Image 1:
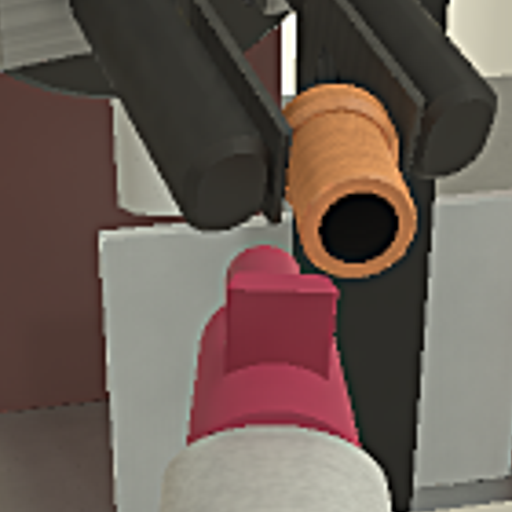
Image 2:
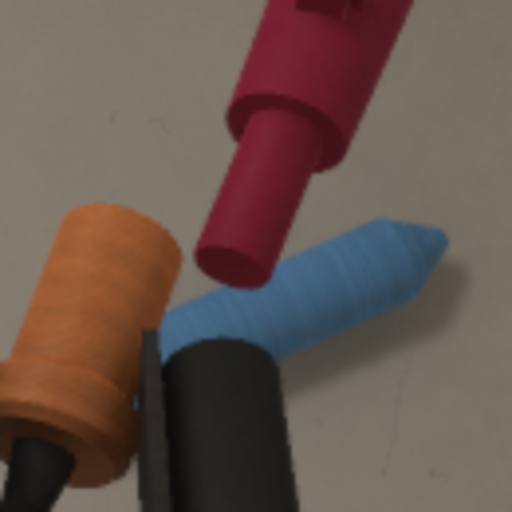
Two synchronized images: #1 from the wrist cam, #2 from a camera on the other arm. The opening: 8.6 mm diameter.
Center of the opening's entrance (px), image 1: [358, 228]
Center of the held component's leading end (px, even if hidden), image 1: [263, 278]
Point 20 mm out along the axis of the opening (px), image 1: [391, 322]
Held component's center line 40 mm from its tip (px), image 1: [273, 488]
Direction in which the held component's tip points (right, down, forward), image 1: [0.08, -0.53, 0.84]
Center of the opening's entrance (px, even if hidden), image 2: [122, 240]
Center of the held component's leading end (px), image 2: [230, 268]
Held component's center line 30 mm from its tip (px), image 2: [326, 34]
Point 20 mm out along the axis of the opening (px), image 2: [179, 83]
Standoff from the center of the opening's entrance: 0.003 m
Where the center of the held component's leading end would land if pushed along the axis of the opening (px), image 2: [223, 289]
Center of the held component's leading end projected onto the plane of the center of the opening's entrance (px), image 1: [260, 267]
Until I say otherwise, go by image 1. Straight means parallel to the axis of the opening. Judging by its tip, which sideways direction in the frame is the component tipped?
Right
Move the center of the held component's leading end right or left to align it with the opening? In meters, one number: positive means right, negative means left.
0.011
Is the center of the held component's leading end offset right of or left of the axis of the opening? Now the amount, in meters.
Left, 0.011 m
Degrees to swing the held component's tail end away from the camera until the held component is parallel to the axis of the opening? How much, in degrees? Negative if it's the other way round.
5
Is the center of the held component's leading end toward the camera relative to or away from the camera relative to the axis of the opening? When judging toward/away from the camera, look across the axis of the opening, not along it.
Away
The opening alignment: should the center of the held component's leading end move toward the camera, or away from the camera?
Toward
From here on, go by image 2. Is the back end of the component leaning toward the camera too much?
Yes
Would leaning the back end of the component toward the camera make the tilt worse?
Yes
